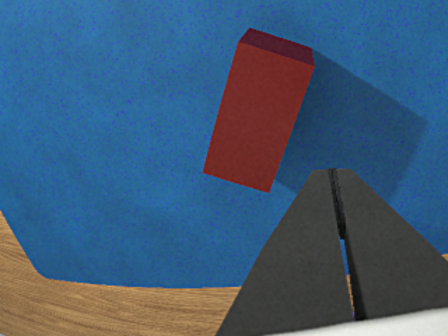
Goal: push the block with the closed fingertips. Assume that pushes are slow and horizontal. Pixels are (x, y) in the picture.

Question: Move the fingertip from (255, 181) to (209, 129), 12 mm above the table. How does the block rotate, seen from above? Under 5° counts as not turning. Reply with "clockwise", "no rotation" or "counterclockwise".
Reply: clockwise
